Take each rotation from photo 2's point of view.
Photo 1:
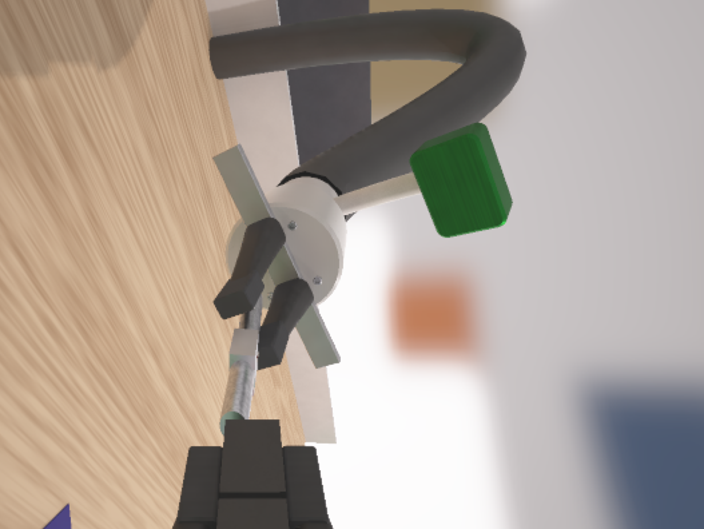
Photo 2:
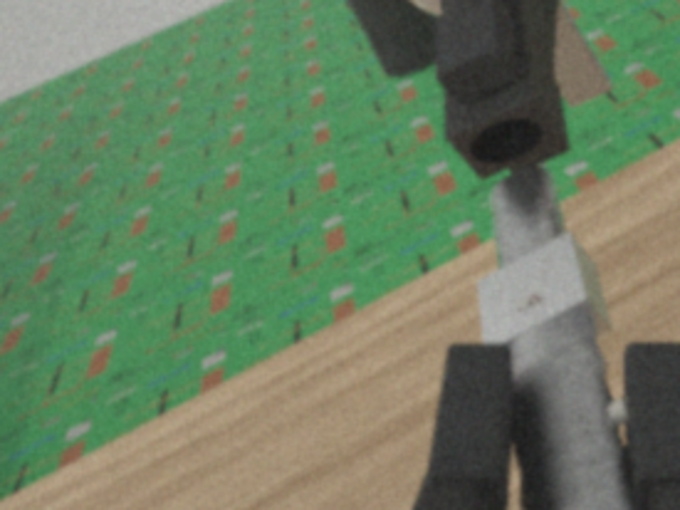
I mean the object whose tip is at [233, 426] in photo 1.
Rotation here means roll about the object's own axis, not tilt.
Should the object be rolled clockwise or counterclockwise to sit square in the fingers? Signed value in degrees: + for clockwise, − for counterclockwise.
29
